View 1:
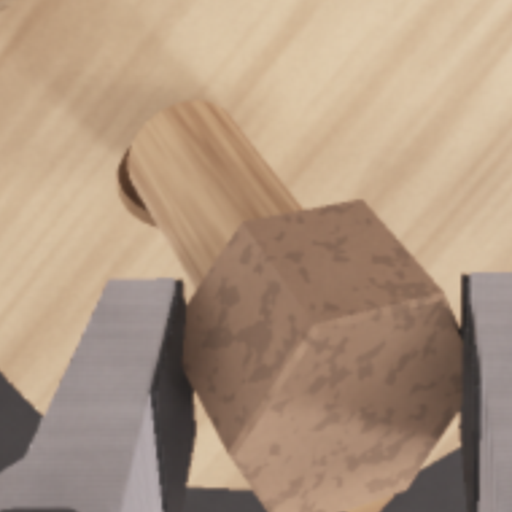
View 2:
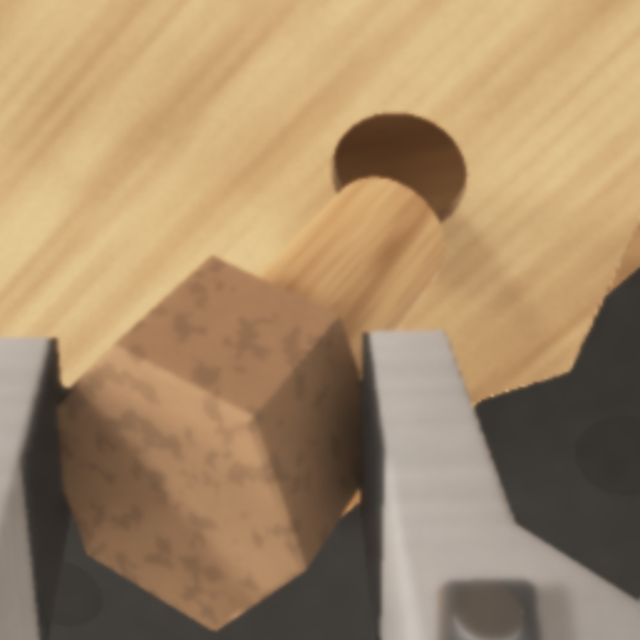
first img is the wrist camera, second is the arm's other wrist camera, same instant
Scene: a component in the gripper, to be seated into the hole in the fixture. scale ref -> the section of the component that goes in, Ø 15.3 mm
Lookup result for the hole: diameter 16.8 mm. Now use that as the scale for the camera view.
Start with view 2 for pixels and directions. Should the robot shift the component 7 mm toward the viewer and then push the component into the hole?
Not yet. Swing the component's back end 18° to the right, pivoting on its tip. Then make that move, and slide it straight in.
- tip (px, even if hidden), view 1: [178, 144]
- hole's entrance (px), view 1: [178, 178]
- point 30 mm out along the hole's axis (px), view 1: [188, 327]
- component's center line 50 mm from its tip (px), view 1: [355, 401]
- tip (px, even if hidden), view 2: [392, 228]
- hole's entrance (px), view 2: [398, 173]
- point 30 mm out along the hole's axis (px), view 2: [373, 320]
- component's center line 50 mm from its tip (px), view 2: [175, 478]
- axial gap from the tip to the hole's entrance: 2 mm
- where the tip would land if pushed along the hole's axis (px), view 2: [394, 220]
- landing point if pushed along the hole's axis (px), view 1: [178, 136]
